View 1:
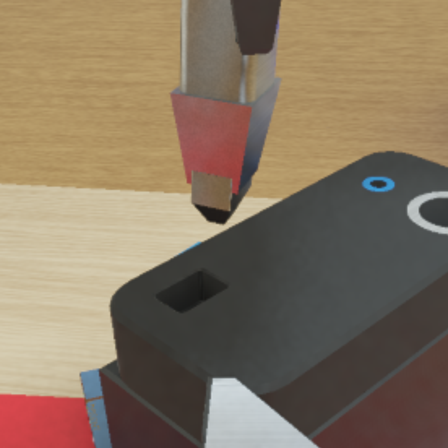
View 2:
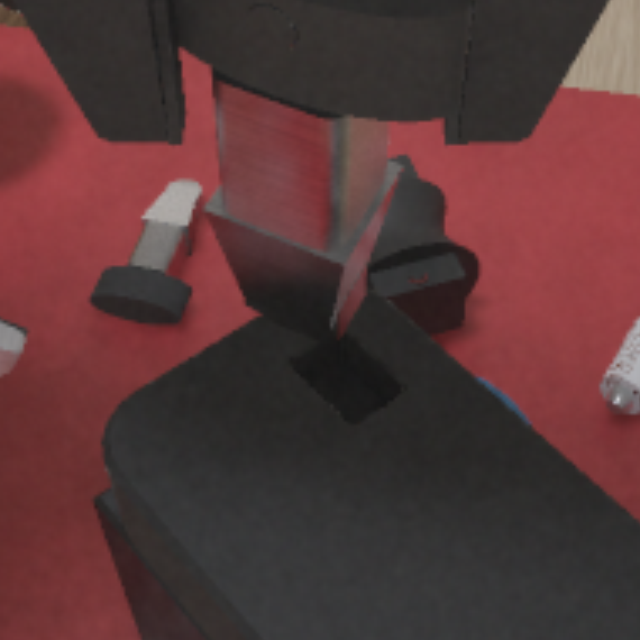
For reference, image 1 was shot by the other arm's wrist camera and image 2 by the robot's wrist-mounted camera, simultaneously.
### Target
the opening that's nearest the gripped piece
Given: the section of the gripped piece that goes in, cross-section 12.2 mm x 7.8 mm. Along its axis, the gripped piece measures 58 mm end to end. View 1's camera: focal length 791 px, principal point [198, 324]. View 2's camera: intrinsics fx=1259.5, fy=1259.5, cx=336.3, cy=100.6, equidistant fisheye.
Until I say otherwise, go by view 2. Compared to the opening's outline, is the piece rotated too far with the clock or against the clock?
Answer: against

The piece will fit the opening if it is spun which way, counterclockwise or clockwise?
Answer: clockwise

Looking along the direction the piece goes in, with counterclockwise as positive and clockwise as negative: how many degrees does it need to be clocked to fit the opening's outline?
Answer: -25°

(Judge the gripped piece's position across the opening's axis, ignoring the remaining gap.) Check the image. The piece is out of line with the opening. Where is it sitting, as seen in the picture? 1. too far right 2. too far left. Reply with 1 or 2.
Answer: 2

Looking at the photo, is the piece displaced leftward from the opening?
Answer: Yes

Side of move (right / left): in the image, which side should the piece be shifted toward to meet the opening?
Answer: Right

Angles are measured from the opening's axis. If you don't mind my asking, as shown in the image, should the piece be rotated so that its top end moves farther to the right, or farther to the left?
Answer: Its top end should move 2° farther to the left.

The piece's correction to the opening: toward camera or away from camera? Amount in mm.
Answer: Away from camera, 6 mm.

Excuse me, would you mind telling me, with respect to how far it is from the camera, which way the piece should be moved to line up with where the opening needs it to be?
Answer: Farther from the camera

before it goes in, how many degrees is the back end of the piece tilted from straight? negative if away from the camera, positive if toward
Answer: +5°

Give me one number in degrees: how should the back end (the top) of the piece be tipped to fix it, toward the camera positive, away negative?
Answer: -5°

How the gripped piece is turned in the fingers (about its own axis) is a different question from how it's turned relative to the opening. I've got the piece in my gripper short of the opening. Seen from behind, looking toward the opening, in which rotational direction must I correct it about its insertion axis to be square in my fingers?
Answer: Counter-clockwise

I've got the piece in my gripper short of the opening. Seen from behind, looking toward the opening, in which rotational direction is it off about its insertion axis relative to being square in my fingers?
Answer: Clockwise
